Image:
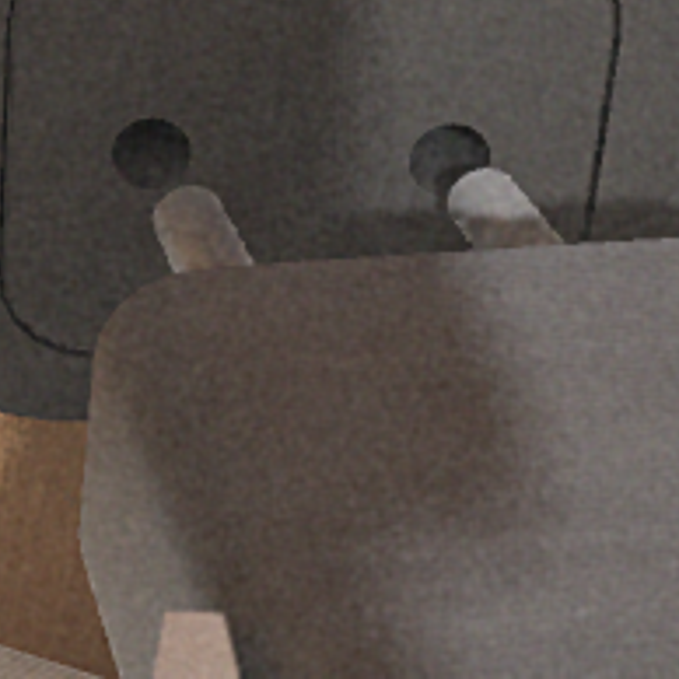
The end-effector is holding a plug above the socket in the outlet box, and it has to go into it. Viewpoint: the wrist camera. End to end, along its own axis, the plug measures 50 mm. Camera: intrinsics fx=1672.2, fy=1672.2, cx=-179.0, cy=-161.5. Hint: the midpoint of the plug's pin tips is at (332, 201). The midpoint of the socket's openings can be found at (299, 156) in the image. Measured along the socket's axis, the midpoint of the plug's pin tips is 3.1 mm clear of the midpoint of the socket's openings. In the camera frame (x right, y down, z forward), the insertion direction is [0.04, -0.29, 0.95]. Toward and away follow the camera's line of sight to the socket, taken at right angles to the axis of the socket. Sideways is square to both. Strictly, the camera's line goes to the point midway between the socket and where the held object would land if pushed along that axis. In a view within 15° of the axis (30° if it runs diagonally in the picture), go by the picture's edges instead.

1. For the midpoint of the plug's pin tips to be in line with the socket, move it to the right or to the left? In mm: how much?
Left, 0.5 mm
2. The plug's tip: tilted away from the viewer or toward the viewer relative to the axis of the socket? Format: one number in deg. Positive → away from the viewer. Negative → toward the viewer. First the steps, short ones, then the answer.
If it were straight, the plug would be seen about 32° from end-on
It's seen about 41° from end-on
Its back end leans 41 - 32 = 9° away from the viewer, so its tip points toward the viewer
Answer: -9
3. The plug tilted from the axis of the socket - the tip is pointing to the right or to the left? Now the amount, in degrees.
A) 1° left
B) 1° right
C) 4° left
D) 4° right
C
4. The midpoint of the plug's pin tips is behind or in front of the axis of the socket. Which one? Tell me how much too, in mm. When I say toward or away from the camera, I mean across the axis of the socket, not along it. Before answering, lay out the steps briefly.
Tip at (332, 201), socket at (299, 156)
Gap along the axis ≈ 3.1 mm
Pushed straight in, it lands at (319, 178)
Its miss has a component of 27.5 px away from the viewer
Scale that way ≈ 13.9 px/mm
Offset = 27.5 / 13.9 = 2.0 mm
Answer: Behind, 2.0 mm
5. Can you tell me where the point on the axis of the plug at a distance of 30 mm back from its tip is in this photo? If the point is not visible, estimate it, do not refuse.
(580, 580)
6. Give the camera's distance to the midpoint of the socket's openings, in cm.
11.4 cm
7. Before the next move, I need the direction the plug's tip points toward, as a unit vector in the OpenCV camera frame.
[-0.10, -0.39, 0.92]
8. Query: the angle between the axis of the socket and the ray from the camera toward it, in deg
31°
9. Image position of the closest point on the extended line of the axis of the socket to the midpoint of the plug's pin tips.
(311, 180)
